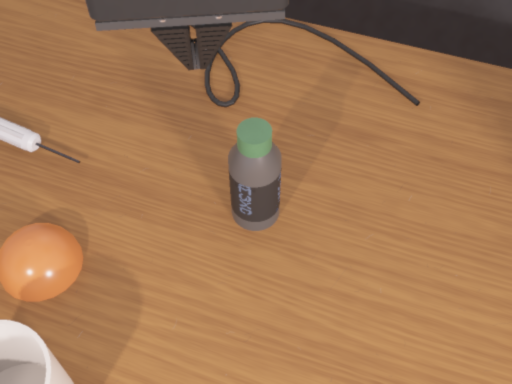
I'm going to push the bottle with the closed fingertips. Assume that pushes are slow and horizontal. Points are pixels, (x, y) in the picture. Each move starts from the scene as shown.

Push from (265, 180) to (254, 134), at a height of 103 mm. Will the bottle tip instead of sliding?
Yes

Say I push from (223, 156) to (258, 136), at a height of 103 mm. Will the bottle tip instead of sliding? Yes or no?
Yes
